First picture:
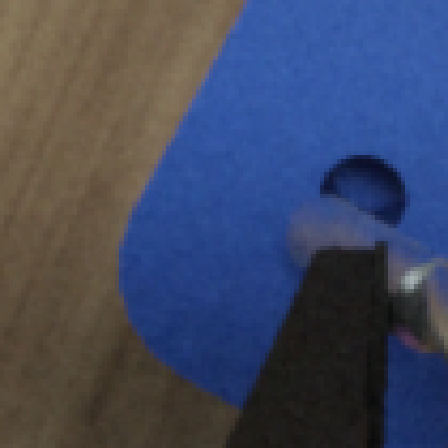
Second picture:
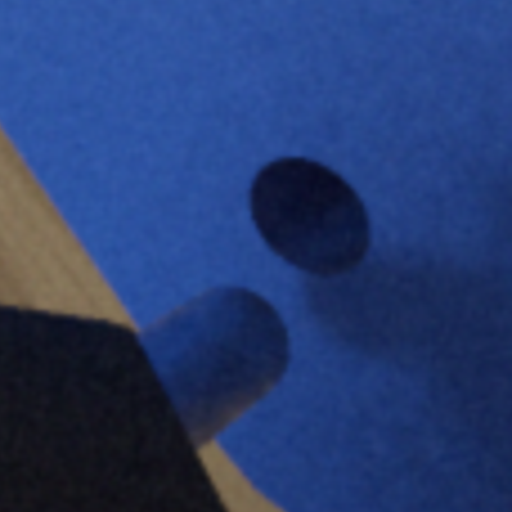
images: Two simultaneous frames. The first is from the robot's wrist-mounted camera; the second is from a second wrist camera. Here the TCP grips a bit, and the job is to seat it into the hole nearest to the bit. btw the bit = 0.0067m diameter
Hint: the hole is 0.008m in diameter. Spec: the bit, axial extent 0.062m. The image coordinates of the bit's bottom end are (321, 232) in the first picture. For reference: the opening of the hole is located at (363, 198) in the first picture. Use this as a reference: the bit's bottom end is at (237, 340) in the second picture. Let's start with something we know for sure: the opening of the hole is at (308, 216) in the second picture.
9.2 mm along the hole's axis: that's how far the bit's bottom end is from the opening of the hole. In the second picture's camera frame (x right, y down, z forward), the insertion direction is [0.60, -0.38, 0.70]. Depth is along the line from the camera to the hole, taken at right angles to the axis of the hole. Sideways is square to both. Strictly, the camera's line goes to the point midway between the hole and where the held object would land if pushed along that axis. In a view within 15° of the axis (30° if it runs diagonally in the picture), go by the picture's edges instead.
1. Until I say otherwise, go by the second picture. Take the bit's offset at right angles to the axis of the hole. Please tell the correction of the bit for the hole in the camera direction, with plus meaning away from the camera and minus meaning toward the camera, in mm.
-2.7 mm
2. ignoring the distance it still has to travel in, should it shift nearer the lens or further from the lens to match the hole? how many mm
nearer the lens, 2.7 mm
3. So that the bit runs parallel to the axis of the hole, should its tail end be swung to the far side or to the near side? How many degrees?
far side, 21°
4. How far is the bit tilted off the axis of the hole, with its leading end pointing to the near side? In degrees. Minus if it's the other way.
-21
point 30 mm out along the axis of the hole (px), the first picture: (339, 273)
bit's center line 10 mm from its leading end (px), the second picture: (174, 384)
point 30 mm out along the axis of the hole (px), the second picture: (27, 505)
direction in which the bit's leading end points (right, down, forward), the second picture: [0.48, -0.07, 0.87]
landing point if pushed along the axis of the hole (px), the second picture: (309, 262)
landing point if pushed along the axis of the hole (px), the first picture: (330, 211)
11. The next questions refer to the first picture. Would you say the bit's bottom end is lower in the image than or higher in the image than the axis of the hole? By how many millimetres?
lower, 1.2 mm
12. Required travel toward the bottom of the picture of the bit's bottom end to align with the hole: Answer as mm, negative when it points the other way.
-1.2
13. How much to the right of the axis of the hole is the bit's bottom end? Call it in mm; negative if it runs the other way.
-3.0
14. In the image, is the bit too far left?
Yes
